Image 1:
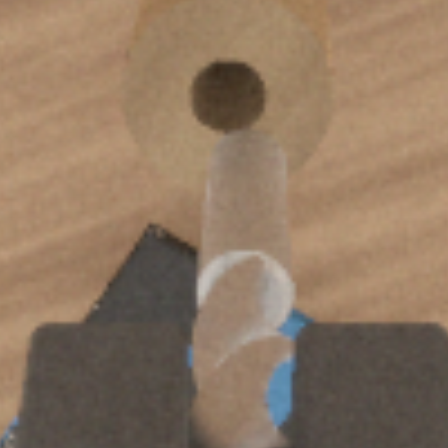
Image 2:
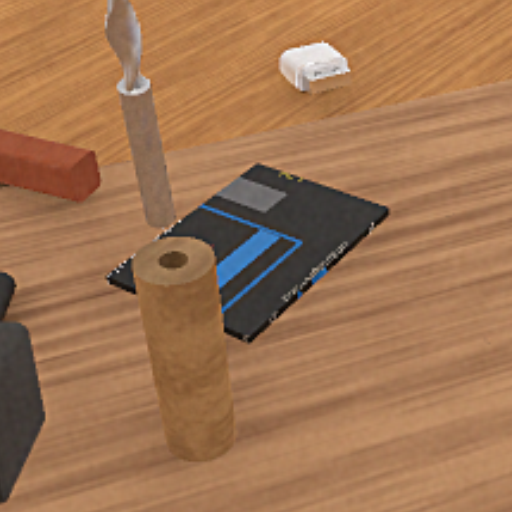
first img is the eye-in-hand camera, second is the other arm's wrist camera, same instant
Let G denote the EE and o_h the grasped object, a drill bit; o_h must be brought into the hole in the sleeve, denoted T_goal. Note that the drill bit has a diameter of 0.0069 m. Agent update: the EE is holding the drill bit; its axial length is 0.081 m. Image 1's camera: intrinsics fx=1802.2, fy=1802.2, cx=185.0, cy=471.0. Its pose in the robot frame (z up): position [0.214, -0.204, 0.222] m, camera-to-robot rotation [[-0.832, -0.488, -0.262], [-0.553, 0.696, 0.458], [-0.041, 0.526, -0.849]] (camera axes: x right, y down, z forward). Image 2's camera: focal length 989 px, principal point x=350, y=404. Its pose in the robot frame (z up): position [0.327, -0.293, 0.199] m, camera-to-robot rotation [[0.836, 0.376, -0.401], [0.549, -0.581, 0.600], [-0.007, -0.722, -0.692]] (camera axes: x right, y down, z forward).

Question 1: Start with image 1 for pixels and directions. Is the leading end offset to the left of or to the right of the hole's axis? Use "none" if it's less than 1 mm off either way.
right
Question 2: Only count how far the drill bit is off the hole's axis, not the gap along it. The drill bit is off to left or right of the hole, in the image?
Right
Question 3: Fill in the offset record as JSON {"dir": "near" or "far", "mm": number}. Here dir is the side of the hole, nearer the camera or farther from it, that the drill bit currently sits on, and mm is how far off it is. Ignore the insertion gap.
{"dir": "far", "mm": 3}
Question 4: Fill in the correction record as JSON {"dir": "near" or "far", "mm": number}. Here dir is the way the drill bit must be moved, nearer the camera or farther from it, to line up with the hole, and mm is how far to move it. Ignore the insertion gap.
{"dir": "near", "mm": 3}
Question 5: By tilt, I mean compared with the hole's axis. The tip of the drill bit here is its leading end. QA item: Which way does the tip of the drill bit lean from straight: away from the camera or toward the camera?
The tip leans 7° away from the camera.
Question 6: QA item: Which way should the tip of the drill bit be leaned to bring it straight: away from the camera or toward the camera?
The tip should be leaned 7° toward the camera.
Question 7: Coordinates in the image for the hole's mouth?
x=227, y=96
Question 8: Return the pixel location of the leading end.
x=247, y=164
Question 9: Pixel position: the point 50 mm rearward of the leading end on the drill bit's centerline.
x=243, y=367
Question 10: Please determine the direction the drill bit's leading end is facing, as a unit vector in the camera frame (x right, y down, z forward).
[0.04, -0.42, 0.91]
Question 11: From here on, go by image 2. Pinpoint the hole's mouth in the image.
x=173, y=260
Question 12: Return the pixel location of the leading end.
x=161, y=220
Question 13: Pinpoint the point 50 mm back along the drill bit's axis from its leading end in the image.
x=120, y=21
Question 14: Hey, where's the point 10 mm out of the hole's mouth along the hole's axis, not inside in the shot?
x=167, y=224
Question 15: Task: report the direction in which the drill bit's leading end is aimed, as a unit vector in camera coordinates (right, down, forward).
[0.01, 0.63, 0.78]
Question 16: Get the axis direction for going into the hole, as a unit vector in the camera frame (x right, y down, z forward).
[0.01, 0.72, 0.69]
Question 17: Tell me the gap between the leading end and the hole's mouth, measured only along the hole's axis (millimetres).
9 mm
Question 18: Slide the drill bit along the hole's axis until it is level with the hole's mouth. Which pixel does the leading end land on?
x=166, y=253
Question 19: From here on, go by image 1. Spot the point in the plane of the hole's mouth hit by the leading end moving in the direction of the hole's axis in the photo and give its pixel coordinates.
x=248, y=127
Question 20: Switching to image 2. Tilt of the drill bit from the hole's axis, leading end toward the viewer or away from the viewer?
away
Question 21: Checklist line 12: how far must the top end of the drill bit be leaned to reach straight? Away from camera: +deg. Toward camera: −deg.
7°
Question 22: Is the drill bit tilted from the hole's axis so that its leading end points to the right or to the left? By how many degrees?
right, 2°
